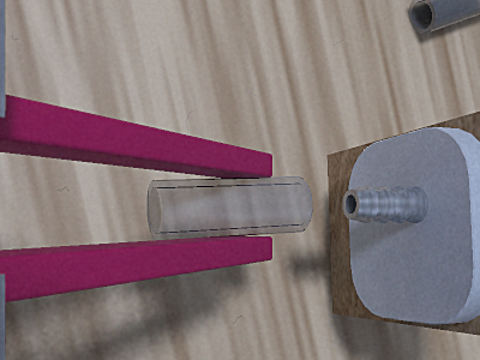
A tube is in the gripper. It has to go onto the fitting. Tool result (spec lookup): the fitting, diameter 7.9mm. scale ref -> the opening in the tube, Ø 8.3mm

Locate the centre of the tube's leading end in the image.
x=299, y=204
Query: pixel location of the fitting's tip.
x=350, y=204
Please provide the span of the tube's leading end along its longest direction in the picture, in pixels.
56
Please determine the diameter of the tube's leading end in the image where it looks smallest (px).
26
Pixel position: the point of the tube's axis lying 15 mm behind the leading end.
x=229, y=207
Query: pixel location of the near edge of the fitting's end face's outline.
x=359, y=204
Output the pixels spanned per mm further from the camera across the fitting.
2.8
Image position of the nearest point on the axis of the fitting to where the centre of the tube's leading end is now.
x=299, y=203
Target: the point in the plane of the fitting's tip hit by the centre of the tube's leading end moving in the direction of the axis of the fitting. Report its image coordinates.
x=351, y=204
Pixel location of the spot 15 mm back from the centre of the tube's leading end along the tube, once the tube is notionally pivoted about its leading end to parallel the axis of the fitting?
x=230, y=203
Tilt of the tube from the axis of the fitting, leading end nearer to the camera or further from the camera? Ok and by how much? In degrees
1 degree nearer
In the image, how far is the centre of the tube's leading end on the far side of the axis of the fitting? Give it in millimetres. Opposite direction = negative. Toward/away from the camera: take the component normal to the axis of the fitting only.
-0.2
